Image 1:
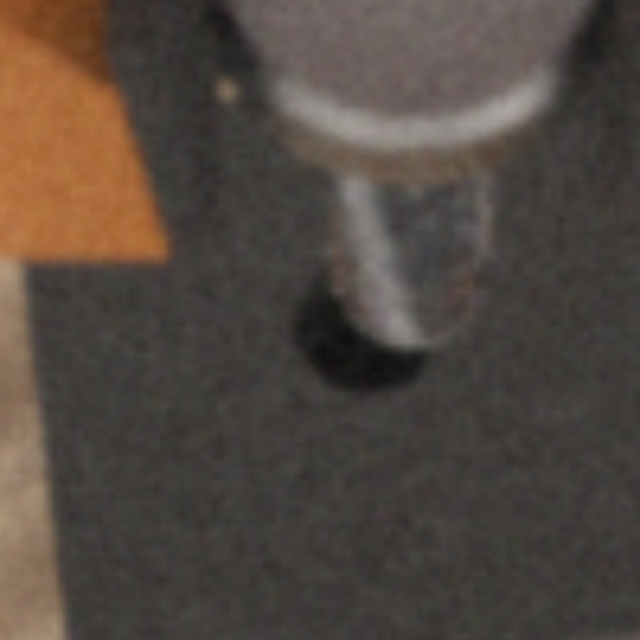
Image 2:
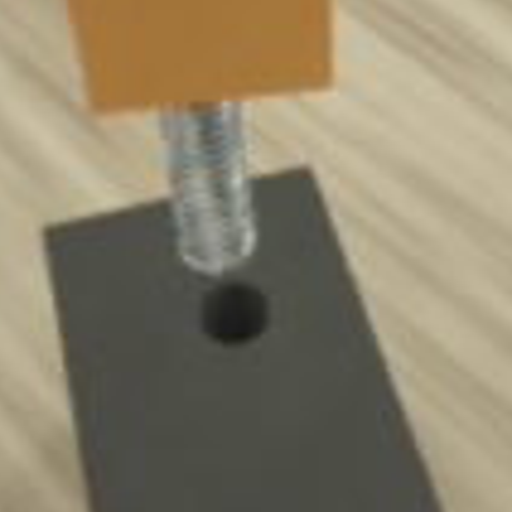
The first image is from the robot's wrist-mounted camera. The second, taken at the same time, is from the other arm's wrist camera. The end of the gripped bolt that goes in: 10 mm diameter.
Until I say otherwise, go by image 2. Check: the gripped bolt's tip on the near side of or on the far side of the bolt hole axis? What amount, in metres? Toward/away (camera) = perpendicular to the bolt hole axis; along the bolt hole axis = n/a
0.0016 m to the near side
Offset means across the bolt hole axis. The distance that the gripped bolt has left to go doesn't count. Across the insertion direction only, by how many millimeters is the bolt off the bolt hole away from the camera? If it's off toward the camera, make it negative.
-1.6 mm
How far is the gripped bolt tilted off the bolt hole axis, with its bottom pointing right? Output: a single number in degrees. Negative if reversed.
0
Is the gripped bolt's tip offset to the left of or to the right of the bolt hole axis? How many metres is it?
0.0011 m left
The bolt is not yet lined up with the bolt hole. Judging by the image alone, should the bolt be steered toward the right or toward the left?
Toward the right
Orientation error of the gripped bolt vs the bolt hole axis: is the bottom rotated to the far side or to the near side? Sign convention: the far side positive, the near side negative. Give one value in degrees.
-5
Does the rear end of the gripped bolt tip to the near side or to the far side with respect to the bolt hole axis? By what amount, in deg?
5 deg to the far side
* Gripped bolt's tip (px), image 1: [410, 275]
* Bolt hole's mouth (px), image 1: [366, 322]
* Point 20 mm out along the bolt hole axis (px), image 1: [388, 251]
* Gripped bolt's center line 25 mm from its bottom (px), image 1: [410, 168]
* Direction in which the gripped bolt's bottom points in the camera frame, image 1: [0.00, 0.29, 0.96]
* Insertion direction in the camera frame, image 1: [-0.08, 0.29, 0.95]
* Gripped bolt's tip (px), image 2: [218, 246]
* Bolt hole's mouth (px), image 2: [234, 313]
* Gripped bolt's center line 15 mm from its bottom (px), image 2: [207, 163]
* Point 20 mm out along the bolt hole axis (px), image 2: [223, 224]
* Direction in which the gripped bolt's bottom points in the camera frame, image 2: [0.05, 0.76, 0.64]
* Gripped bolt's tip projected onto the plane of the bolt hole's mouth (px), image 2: [228, 323]
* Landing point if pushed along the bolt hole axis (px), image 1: [389, 336]
